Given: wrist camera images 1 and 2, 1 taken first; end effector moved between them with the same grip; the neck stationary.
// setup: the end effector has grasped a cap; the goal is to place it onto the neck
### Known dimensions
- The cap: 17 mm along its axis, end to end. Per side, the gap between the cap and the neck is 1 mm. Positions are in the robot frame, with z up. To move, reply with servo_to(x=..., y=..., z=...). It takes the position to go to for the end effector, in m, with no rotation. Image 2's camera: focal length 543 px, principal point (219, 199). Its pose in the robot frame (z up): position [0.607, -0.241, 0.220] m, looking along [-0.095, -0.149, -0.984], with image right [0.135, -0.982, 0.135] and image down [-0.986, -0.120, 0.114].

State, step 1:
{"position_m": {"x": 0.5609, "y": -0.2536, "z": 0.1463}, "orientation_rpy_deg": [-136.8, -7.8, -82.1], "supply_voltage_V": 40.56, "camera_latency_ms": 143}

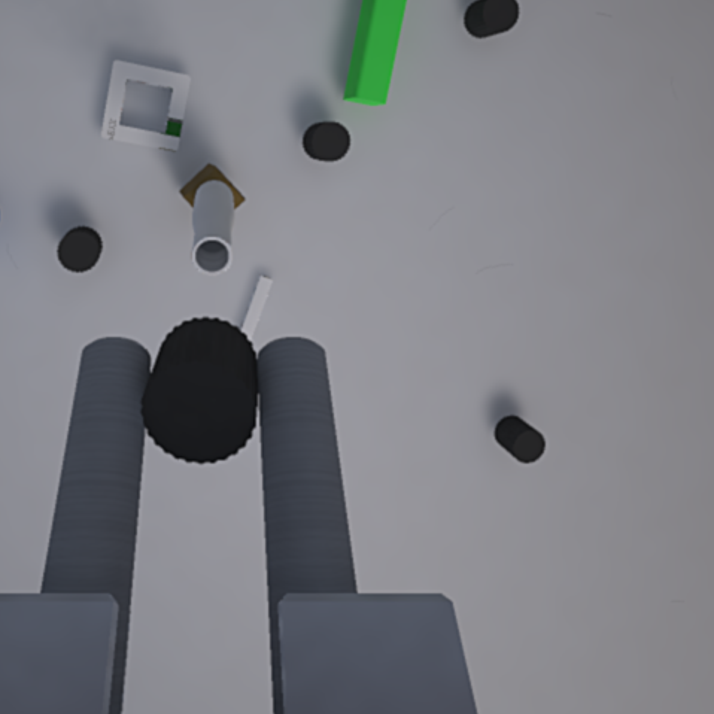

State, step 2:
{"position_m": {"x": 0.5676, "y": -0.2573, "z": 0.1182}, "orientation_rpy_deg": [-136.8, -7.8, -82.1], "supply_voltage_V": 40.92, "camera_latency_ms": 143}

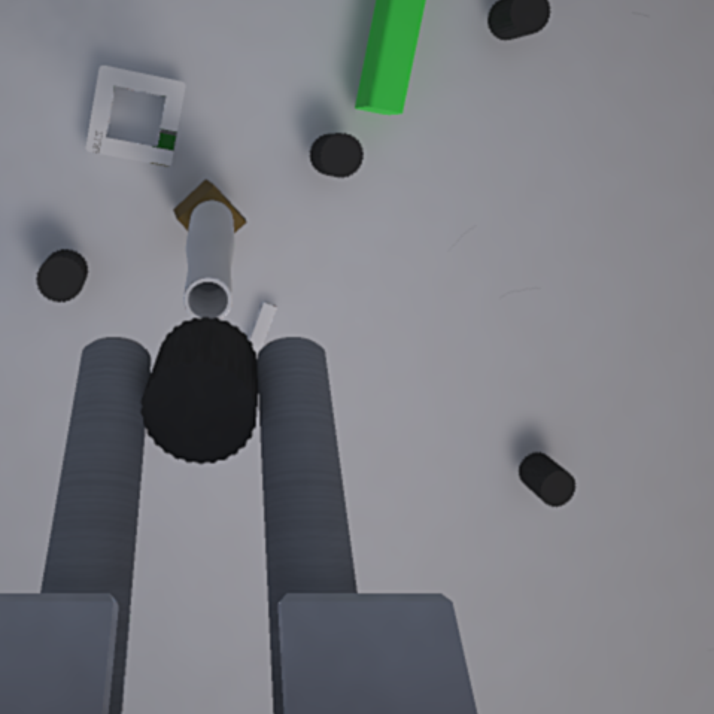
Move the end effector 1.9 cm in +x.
servo_to(x=0.5866, y=-0.2573, z=0.1182)
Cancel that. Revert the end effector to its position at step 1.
servo_to(x=0.5609, y=-0.2536, z=0.1463)
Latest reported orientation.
[-136.8, -7.8, -82.1]
